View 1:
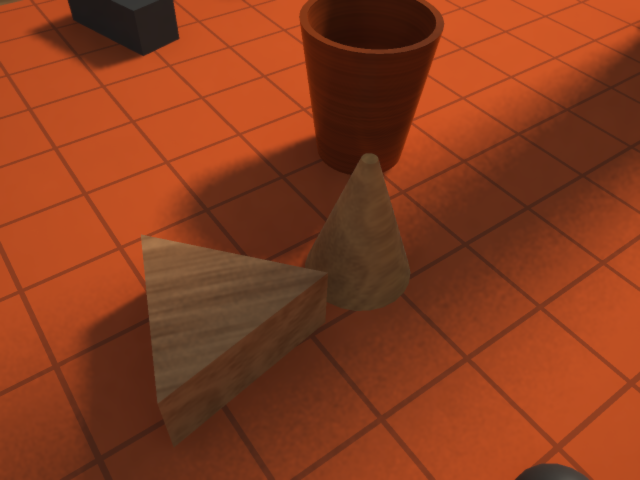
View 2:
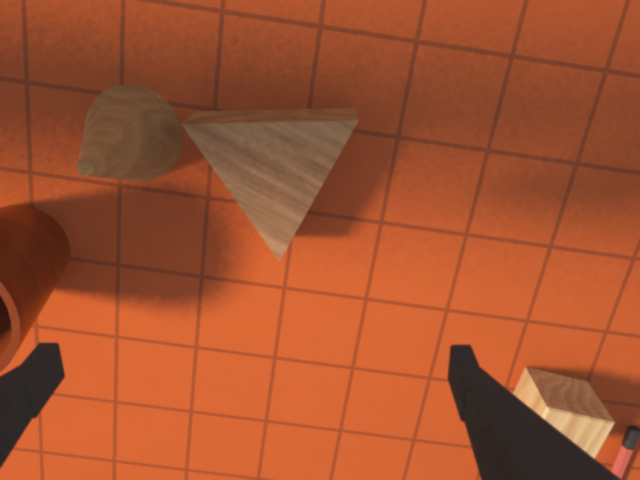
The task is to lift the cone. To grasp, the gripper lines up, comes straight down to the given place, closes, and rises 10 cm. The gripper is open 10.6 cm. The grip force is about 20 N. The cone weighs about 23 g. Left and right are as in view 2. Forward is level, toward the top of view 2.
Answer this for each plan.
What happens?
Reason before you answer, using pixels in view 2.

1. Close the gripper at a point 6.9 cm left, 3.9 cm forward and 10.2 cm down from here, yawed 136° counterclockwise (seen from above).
Open fingertips: (2, 46) and (212, 223)
Their height above the table: 3.6 cm
Way in: clear.
The fingers overlap it by 2.5 cm from their tips.
Width at the pads: 2.1 cm
Once gripped, the pads press on it about 20° from head-on.
Weight: about 23 g
Center of mass: (122, 142), 0.5 cm horizontally from the middle of where it's gripped
The pads can hold that.
Answer: It's held firmly, and lifts cleanly.
